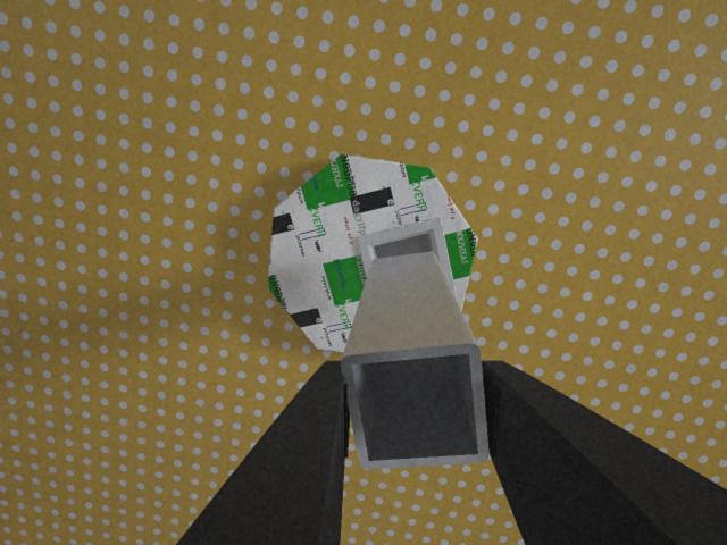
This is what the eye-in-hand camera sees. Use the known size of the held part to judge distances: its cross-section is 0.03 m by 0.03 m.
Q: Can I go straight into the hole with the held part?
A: No. Tilt the held part's tail end 2° right, pivoting on its tip. Twist it 5° counterclockwise, as seen from its tail end. Shift the held part 2.0 mm right and 2.0 mm up in the image. Then guide it straight in.
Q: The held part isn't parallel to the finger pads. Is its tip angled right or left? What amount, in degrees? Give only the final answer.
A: 5° right
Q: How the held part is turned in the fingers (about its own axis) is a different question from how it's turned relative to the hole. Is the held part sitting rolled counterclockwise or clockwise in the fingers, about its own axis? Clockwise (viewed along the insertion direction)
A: counterclockwise
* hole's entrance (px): (407, 268)
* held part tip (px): (406, 286)
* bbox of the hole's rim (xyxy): [371, 233, 442, 301]
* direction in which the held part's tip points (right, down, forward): [0.09, -0.26, 0.96]
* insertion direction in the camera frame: [0.05, -0.25, 0.97]
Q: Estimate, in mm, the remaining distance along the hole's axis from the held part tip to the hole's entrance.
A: Can't tell exactly when looking along the axis: about 16 to 37 mm. A side view would settle it.
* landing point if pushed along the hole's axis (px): (403, 271)
